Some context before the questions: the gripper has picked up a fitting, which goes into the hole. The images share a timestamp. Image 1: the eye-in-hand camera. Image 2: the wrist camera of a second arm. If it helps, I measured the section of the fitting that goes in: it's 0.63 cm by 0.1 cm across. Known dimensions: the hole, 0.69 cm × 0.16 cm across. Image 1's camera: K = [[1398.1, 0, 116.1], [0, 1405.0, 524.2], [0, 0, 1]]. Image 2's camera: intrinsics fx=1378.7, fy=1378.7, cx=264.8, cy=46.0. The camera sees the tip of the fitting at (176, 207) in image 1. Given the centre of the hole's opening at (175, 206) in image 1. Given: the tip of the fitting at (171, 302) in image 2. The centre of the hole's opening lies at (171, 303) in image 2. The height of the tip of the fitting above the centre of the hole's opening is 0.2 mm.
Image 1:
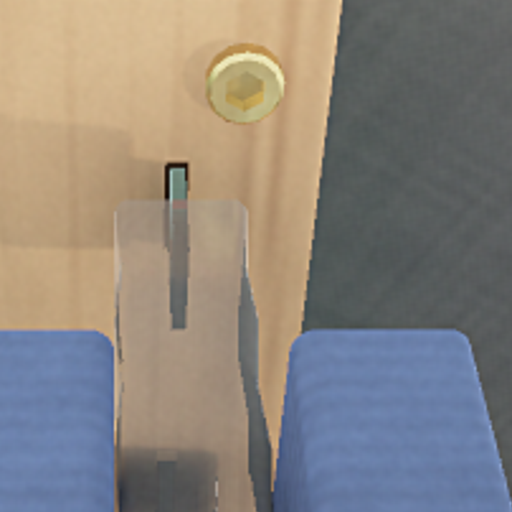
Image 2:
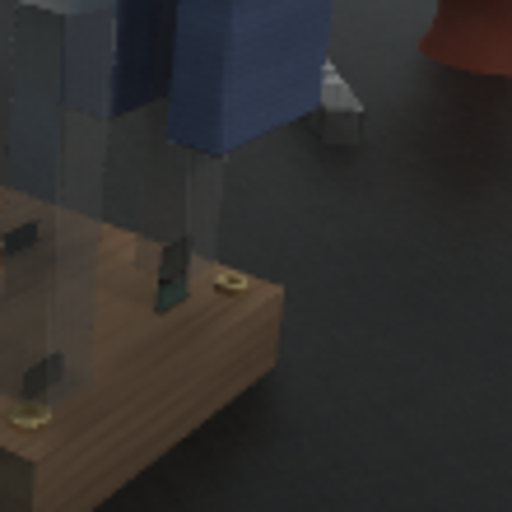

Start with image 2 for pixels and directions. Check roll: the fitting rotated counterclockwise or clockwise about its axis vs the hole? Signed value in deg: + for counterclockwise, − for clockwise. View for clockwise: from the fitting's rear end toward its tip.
0

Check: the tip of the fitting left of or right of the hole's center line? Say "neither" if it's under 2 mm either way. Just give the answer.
neither
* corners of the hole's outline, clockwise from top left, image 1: (165, 161), (189, 161), (185, 248), (162, 248)
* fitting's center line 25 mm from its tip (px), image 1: (189, 472)
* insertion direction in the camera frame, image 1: [0.01, -0.74, 0.68]
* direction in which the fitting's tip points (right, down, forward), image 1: [0.00, -0.74, 0.68]
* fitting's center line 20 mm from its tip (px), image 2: (184, 167)
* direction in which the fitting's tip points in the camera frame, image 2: [-0.11, 0.95, 0.29]
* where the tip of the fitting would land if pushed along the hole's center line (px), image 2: (171, 303)
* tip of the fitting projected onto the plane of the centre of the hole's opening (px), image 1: (175, 206)
